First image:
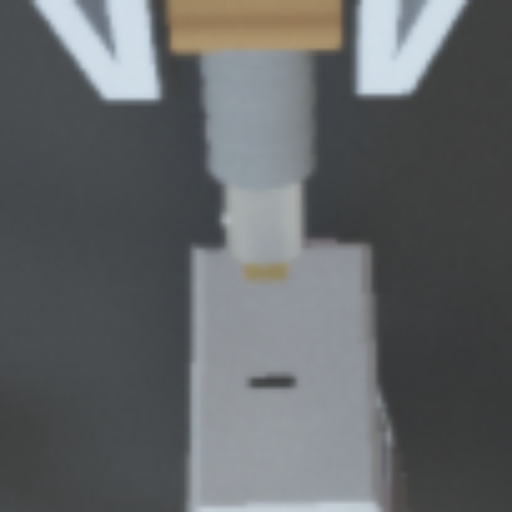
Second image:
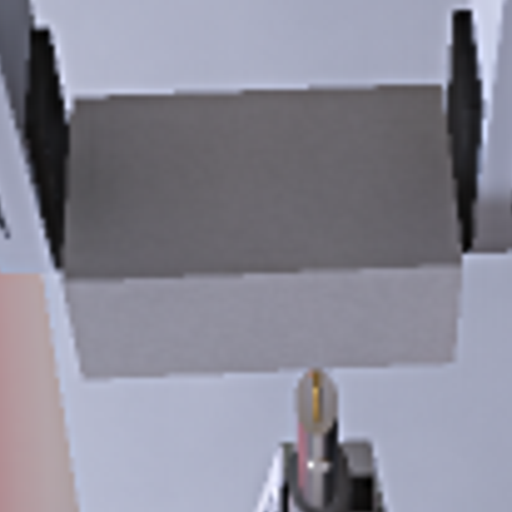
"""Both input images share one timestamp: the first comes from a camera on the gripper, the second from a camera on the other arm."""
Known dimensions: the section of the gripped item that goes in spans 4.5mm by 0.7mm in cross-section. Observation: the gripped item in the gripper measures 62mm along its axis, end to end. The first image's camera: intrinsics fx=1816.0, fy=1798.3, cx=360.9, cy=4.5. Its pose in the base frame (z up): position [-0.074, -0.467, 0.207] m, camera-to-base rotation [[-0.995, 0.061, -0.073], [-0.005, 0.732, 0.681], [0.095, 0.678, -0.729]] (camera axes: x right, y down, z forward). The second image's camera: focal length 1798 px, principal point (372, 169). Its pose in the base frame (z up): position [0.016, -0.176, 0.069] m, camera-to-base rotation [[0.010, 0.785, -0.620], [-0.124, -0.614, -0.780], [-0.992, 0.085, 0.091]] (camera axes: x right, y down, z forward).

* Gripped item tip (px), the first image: (266, 278)
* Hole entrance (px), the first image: (271, 382)
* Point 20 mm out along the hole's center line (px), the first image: (267, 285)
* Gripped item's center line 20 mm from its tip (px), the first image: (262, 167)
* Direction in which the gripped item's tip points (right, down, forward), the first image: [-0.02, 0.63, 0.77]
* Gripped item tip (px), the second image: (315, 368)
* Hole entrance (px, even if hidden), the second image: (251, 299)
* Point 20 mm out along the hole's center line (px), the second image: (259, 413)
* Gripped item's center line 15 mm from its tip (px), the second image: (317, 446)
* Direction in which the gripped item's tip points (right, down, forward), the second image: [0.01, -0.62, -0.79]
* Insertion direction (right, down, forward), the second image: [0.01, -0.62, -0.78]
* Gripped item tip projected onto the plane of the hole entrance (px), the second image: (314, 299)
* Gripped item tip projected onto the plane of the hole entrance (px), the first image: (268, 334)
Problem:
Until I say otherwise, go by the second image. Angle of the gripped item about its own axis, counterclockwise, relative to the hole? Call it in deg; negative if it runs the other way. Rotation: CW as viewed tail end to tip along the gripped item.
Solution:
0
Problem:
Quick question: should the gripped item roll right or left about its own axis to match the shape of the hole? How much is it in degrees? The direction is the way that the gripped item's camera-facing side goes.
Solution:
0°
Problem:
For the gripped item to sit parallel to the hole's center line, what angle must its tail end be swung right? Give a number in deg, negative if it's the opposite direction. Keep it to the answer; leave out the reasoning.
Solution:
0
